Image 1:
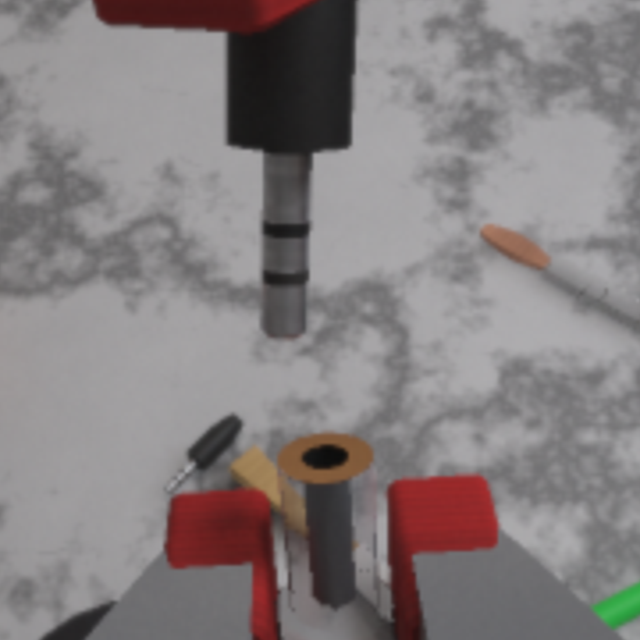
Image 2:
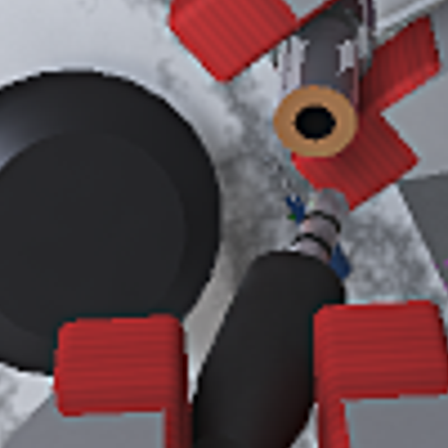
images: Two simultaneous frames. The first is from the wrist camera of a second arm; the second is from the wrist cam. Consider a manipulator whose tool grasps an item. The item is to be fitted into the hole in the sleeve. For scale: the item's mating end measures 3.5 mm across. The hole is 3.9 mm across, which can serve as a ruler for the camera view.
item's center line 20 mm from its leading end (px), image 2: [276, 339]
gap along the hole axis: 11 mm

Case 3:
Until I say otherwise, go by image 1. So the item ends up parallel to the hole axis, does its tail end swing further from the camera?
no
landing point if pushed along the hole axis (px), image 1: [293, 462]
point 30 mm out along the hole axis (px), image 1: [299, 75]
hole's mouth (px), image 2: [314, 122]
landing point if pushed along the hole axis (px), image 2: [335, 138]
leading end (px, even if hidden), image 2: [330, 201]

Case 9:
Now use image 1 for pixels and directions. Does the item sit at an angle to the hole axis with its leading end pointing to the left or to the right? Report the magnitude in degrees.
6° left
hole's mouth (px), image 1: [325, 457]
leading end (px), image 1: [283, 335]
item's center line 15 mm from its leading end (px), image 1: [288, 129]
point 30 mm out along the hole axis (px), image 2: [296, 313]

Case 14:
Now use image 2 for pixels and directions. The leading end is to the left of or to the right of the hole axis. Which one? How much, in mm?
2 mm right

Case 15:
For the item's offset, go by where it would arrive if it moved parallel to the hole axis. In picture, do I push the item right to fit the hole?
No
